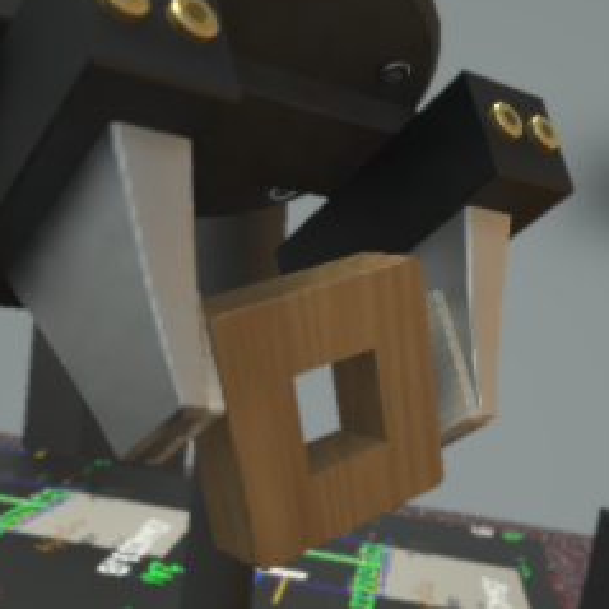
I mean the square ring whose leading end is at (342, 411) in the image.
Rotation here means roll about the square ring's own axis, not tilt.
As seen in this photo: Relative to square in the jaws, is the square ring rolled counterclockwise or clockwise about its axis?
Counterclockwise
